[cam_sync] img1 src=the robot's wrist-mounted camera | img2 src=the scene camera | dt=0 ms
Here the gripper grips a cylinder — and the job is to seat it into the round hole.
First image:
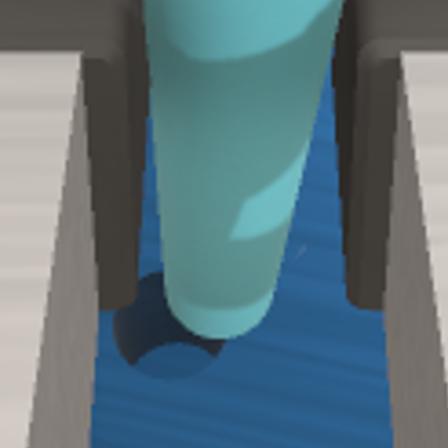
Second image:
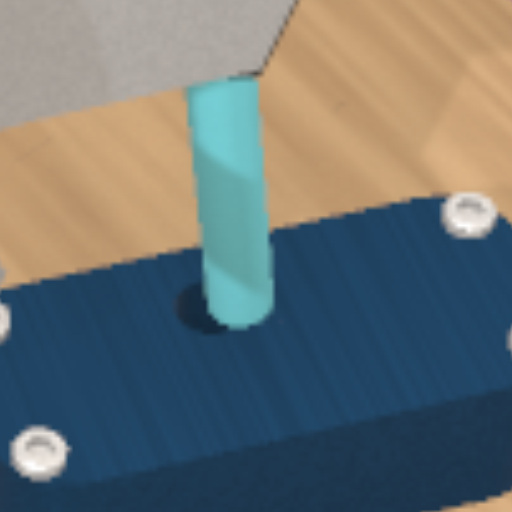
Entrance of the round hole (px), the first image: (170, 324)
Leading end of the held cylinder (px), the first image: (219, 284)
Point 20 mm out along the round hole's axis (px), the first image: (160, 218)
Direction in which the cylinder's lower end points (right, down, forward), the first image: [-0.03, 0.33, 0.94]
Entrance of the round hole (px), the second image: (209, 307)
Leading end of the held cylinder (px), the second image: (240, 299)
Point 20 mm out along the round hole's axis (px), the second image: (224, 195)
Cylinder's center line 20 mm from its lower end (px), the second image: (231, 202)
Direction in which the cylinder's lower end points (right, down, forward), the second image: [0.16, 0.46, 0.87]
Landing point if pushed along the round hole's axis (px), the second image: (237, 322)
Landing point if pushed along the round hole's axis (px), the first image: (220, 304)

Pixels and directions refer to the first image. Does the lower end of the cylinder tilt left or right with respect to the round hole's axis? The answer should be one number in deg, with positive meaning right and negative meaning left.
-0.7

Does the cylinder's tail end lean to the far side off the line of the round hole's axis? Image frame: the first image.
No

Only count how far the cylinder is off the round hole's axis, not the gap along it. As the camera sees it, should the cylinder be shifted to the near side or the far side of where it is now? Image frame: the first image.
the near side

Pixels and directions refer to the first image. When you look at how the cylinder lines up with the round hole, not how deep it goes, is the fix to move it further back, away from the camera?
No

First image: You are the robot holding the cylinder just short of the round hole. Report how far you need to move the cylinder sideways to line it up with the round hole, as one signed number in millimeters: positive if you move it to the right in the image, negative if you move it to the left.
-4.0 mm

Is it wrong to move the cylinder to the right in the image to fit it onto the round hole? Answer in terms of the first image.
Yes

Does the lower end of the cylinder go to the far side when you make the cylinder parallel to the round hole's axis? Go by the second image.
No

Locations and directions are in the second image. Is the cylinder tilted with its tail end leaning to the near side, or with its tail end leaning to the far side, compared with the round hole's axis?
Near side

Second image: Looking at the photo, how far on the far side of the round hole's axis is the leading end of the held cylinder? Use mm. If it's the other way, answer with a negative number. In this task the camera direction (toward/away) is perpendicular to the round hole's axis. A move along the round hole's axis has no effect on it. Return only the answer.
-2.0
